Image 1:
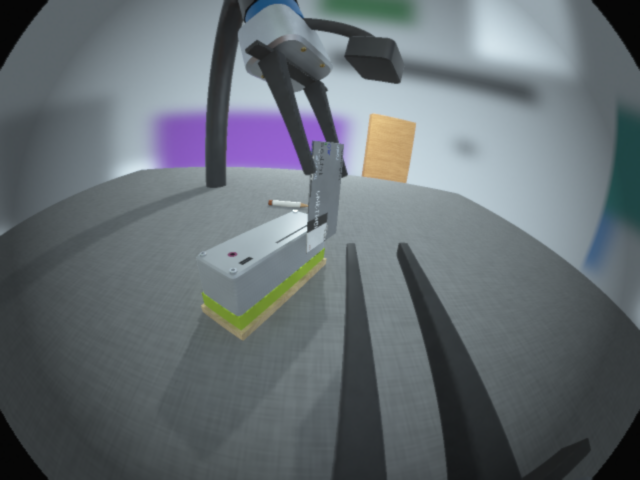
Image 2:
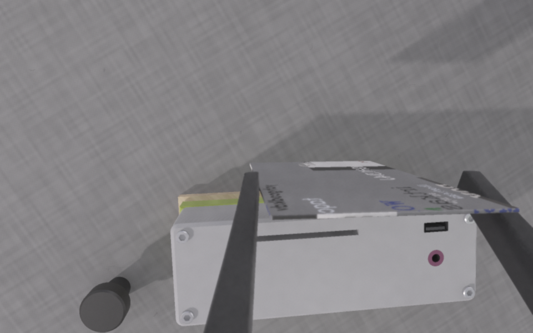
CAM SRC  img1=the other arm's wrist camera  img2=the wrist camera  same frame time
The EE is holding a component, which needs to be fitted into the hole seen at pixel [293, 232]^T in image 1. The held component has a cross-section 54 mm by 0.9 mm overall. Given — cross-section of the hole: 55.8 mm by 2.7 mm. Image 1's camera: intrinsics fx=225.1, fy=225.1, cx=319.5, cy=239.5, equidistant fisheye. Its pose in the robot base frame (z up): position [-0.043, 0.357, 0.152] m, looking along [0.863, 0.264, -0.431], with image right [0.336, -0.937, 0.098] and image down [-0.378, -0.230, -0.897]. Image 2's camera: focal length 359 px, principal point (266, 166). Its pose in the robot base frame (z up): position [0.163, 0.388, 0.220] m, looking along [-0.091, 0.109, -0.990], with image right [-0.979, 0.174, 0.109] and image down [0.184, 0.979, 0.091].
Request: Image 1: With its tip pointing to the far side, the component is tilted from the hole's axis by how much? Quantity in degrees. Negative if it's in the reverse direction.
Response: -2
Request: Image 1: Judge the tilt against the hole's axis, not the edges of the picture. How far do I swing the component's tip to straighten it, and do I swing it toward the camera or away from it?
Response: 2°, away from the camera
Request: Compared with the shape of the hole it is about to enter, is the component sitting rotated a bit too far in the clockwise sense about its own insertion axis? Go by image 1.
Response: Yes
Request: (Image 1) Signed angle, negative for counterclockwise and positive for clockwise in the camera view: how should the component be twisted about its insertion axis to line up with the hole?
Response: -2°
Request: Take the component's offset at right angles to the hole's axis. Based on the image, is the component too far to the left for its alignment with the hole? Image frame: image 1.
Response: No
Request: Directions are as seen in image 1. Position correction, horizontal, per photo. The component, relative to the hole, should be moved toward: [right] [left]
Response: Left
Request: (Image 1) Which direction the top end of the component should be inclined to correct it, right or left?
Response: It should be inclined to the right.
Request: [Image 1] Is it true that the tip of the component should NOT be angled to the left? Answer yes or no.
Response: no
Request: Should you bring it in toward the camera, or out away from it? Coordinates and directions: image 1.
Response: Out away from it
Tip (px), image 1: (322, 242)
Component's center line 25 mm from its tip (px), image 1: (324, 215)
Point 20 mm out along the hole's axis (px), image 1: (294, 213)
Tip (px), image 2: (310, 162)
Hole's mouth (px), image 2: (300, 236)
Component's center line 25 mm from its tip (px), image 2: (324, 171)
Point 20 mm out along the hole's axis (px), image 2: (309, 250)
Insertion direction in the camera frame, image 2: [-0.11, -0.09, 0.99]
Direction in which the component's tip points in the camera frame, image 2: [-0.10, -0.14, 0.99]
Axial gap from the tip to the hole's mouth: 2.6 mm
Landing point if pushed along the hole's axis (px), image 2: (309, 162)
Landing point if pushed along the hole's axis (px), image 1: (322, 244)
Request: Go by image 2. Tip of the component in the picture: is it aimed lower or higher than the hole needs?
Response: higher
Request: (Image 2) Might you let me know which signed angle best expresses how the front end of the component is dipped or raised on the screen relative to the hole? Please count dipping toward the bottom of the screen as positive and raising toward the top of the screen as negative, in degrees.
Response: -3°
